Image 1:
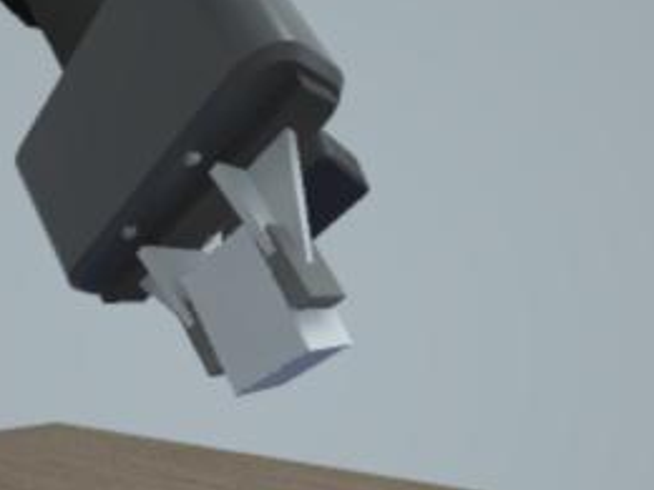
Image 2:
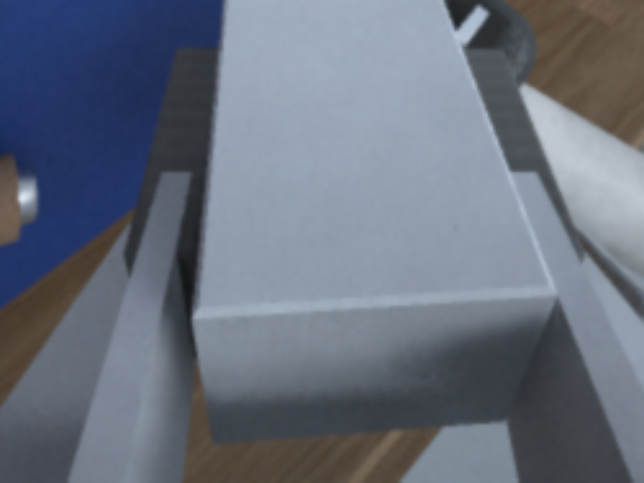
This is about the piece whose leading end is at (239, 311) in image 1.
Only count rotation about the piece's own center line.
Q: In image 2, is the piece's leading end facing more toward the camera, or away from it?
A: Away

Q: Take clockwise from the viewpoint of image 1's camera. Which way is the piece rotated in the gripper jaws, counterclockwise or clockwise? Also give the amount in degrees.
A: 3.1 deg clockwise
